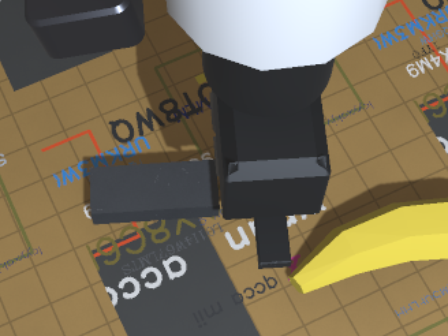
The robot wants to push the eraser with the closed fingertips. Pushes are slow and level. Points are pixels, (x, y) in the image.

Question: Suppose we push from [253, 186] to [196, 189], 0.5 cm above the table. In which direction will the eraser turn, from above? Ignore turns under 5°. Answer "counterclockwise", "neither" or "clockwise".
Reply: neither
